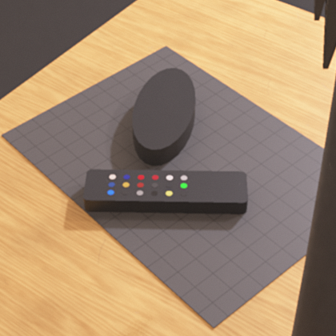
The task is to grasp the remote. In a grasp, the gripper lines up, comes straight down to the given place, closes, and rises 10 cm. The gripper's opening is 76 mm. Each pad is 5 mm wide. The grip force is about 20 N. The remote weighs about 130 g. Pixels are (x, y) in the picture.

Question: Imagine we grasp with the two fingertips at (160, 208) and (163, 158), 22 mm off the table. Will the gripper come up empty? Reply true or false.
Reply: true
